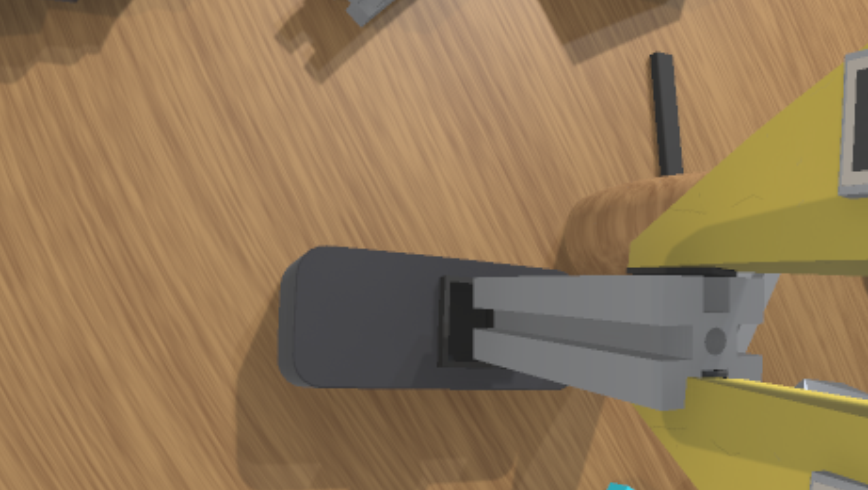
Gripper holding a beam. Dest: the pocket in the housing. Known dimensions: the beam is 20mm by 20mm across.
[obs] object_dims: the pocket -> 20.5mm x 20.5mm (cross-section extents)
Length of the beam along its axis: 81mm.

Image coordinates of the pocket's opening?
(484, 323)

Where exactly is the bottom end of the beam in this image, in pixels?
(510, 317)

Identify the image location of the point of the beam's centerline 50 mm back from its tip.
(611, 328)

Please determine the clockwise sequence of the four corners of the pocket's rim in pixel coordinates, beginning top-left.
(450, 281), (519, 287), (517, 363), (447, 361)

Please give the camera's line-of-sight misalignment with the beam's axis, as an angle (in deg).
23 degrees

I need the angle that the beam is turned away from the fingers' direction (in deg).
0 degrees

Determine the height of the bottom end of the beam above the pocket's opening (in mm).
11.3 mm

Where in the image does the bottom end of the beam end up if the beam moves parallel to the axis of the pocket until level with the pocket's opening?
(490, 320)

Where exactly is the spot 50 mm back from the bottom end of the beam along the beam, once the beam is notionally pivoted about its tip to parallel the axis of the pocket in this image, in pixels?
(633, 299)

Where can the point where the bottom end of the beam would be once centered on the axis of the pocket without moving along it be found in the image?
(504, 320)

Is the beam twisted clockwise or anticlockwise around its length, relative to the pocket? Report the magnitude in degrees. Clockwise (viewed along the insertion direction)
anticlockwise, 5 degrees

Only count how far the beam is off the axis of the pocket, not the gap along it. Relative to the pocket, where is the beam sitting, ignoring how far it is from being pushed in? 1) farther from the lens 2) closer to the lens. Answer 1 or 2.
1

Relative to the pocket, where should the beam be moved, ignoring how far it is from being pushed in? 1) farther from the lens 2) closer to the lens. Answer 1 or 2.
2

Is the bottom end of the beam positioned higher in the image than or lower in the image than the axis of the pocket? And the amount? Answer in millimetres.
higher, 0.6 mm

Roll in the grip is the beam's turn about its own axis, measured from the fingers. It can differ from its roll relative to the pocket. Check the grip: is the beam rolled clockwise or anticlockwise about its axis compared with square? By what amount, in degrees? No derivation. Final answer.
anticlockwise, 5 degrees

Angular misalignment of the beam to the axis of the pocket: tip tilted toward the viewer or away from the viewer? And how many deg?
away, 7 degrees

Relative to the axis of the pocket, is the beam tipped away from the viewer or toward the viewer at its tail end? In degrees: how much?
toward, 7 degrees

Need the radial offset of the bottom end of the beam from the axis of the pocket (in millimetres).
2.1 mm
